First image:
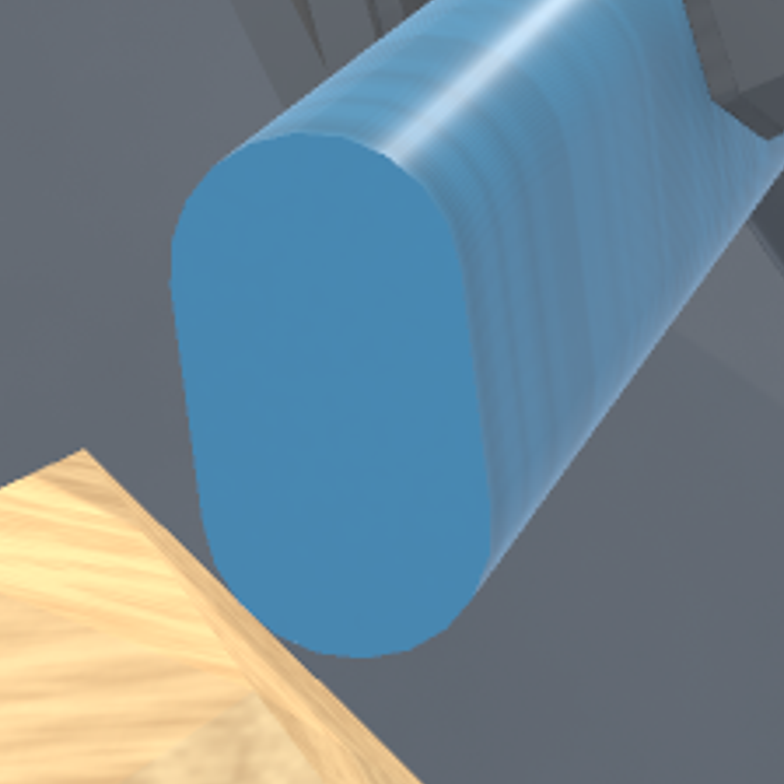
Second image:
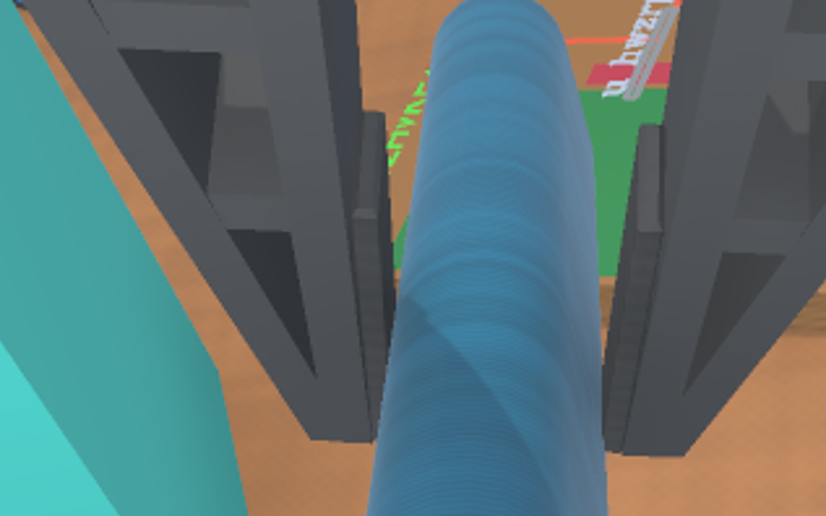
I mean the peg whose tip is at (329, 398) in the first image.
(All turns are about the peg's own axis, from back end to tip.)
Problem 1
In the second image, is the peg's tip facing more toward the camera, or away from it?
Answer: away

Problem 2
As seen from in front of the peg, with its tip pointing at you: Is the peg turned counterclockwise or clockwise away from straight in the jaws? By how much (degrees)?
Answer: 19 deg clockwise

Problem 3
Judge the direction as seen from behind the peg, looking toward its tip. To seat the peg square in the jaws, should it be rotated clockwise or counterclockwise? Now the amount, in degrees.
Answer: 19 deg clockwise
